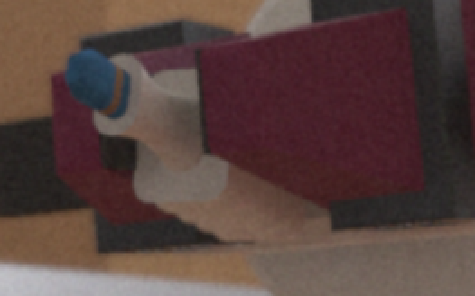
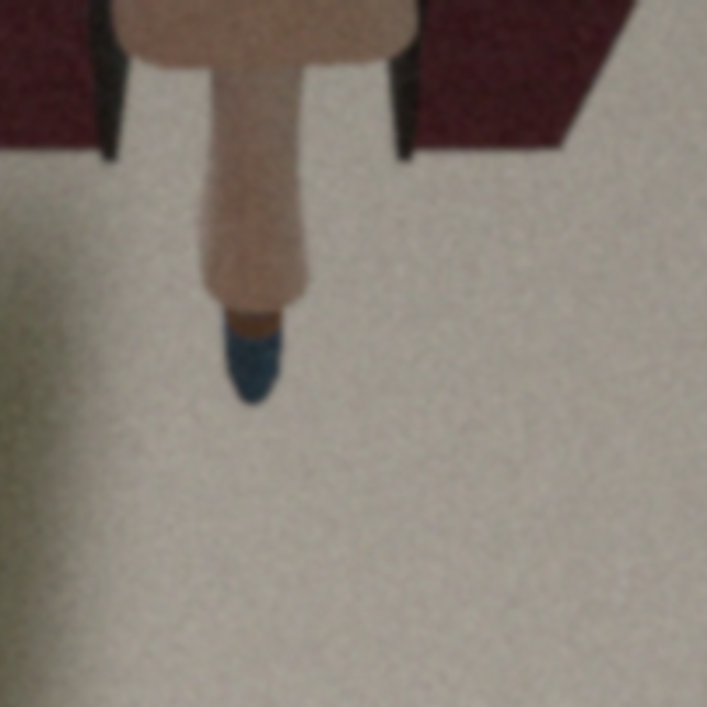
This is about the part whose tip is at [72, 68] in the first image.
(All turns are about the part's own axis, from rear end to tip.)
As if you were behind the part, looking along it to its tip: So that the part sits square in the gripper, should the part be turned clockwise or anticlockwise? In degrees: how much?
4 deg clockwise
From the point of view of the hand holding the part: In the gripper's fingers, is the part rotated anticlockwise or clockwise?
Anticlockwise
